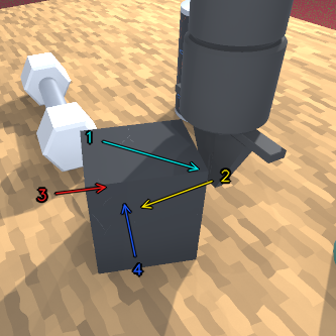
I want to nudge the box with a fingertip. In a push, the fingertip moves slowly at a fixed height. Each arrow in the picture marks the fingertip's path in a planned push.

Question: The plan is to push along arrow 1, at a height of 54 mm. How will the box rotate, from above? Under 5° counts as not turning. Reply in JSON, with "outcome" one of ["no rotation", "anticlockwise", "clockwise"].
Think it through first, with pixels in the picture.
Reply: The push goes from (103, 141) to (197, 168).
In the picture, it goes mostly right.
The center of mass is at (139, 197). Projected to the push's height, it's at (139, 187).
The push's line passes above the center of mass.
Pushing right, above the center of mass, turns it clockwise.
Answer: {"outcome": "clockwise"}
